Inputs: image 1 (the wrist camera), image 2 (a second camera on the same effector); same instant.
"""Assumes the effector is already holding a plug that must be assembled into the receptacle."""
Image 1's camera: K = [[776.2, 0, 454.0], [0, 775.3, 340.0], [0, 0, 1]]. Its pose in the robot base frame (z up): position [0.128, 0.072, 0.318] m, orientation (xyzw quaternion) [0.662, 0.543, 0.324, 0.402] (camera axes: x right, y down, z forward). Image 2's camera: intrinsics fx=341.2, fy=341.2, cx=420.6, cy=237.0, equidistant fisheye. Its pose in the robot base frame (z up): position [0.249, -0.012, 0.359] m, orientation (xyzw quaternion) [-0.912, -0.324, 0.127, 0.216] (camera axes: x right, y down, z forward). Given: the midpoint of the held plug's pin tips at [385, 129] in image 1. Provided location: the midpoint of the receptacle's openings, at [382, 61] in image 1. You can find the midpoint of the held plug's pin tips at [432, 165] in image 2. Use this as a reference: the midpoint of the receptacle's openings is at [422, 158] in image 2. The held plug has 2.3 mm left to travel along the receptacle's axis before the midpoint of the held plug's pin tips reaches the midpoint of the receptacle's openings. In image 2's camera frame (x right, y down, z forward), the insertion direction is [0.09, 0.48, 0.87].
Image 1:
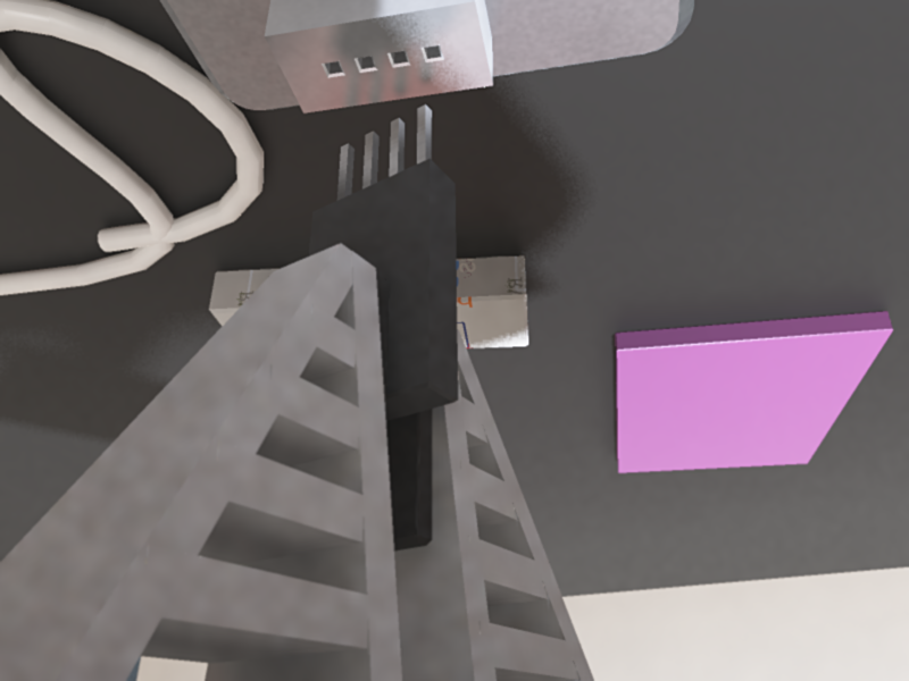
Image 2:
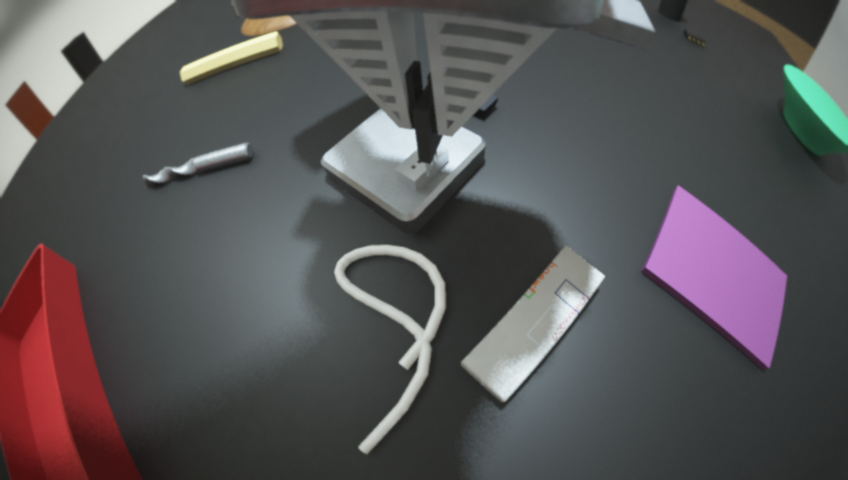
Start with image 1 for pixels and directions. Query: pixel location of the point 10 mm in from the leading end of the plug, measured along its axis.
[382, 202]
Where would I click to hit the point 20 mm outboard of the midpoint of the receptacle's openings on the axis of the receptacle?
[370, 220]
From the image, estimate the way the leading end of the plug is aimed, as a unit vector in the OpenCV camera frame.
[-0.01, -0.88, 0.47]
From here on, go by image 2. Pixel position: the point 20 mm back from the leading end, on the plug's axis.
[429, 127]
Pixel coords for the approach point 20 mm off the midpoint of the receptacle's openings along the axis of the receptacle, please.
[416, 122]
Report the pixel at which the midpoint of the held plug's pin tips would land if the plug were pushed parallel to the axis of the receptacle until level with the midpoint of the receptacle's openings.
[433, 169]
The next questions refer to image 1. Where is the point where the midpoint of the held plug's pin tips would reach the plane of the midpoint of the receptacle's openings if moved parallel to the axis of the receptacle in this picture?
[386, 113]
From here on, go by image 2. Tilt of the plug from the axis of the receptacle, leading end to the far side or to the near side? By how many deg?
1° to the near side
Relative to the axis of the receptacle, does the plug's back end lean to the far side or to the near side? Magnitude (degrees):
1° to the far side
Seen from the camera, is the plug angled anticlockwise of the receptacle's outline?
Yes
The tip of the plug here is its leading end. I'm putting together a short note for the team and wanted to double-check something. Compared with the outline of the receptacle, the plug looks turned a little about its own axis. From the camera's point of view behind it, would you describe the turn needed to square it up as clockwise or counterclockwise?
Clockwise
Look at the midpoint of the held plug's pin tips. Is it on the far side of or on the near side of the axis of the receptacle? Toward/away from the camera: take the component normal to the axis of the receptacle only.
Near side
